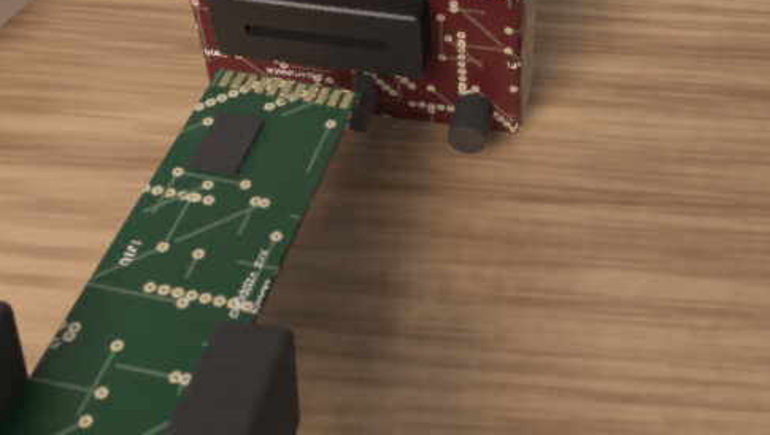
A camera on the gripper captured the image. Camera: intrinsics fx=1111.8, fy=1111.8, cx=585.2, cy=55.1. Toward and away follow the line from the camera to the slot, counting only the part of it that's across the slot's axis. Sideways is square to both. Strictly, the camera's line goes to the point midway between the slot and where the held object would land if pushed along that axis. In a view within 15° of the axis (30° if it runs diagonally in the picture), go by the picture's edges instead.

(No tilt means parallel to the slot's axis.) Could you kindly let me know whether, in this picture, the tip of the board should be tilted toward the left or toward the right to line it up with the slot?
The tip should be tilted toward the left.
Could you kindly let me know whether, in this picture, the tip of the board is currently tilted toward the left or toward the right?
The tip is tilted toward the right.
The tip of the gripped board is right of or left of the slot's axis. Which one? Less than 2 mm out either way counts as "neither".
neither
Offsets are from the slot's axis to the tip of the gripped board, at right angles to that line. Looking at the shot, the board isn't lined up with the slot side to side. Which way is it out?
Left
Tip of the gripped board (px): (289, 82)
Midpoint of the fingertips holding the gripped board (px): (123, 361)
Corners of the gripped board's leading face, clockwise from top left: (220, 67), (359, 91), (360, 98), (221, 74)
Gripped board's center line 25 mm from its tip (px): (225, 201)
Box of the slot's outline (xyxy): [243, 24, 386, 52]
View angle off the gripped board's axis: 51°
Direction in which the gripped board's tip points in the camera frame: [0.18, -0.67, 0.72]
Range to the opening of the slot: 19.2 cm
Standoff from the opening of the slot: 10.9 mm
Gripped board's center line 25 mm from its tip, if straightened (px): (237, 203)
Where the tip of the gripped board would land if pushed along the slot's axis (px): (309, 37)
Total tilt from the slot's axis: 4°
